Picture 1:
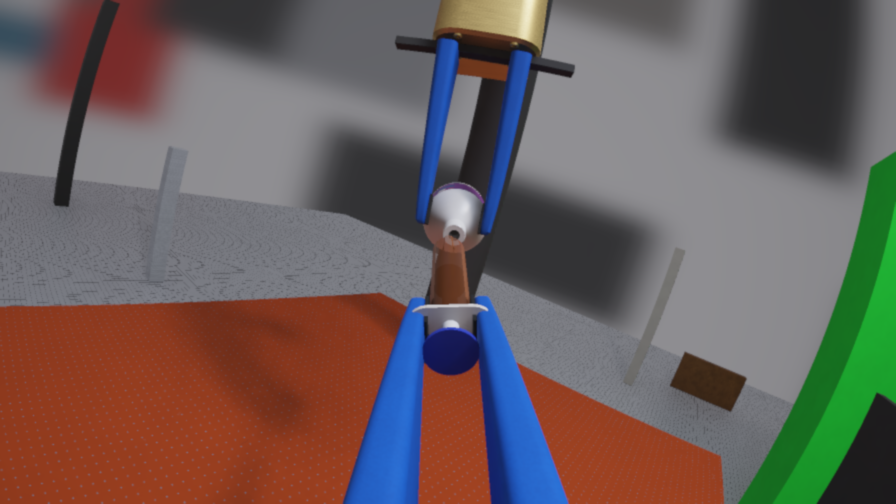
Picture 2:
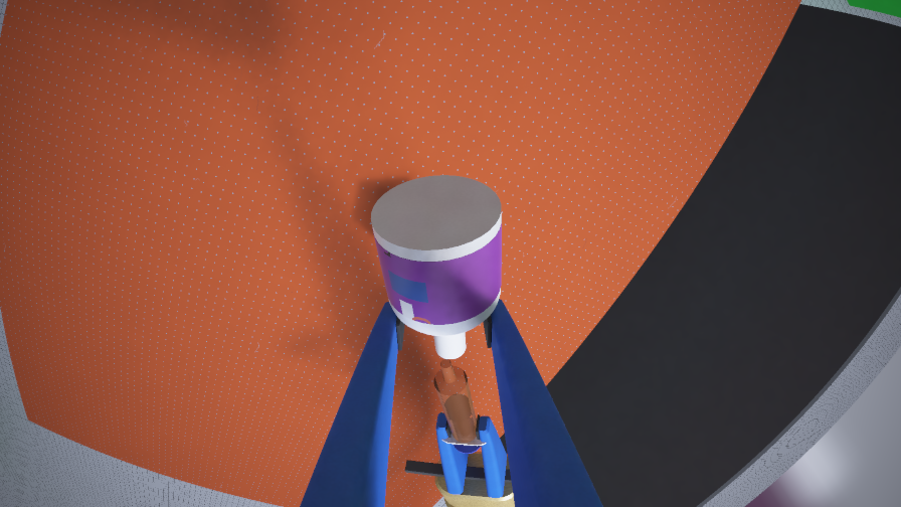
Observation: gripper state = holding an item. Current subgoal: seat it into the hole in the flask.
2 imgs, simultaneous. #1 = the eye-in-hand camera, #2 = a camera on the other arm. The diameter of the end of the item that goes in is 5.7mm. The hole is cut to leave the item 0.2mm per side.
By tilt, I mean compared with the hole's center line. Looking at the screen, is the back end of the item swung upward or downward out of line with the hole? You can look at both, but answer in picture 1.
downward
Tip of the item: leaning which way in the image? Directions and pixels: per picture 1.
Left
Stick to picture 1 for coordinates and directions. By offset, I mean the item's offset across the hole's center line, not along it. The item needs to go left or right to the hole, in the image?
Right
